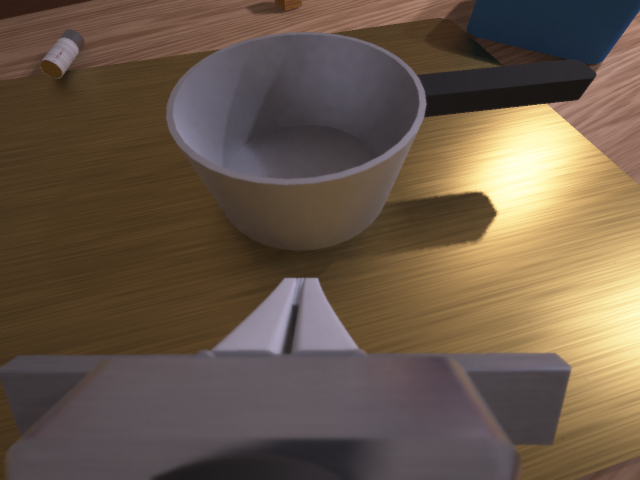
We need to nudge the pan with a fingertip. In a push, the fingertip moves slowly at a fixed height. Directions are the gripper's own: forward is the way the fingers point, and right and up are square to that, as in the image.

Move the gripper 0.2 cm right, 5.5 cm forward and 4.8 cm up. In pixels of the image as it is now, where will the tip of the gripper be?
(308, 170)

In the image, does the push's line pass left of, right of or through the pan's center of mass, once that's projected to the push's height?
Through it

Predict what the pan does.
It slides along with almost no turn.
